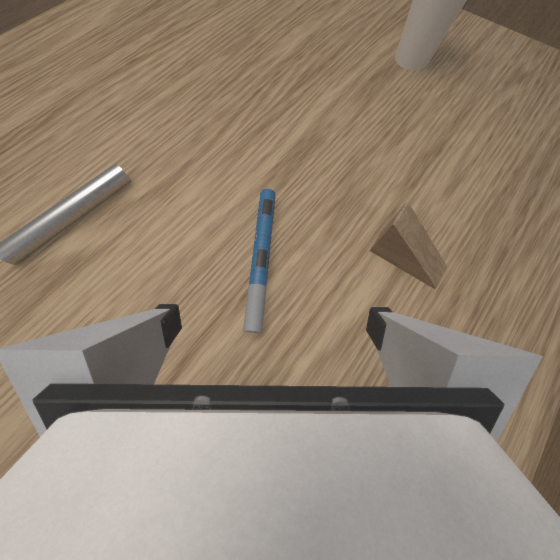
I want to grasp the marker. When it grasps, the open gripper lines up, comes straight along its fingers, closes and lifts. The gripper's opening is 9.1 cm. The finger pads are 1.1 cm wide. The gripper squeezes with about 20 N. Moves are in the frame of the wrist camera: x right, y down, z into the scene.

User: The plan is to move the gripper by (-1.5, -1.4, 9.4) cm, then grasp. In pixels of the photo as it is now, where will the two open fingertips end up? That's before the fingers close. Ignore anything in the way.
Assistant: (208, 284) and (311, 285)

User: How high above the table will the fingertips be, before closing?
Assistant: 1.2 cm

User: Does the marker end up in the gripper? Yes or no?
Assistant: Yes
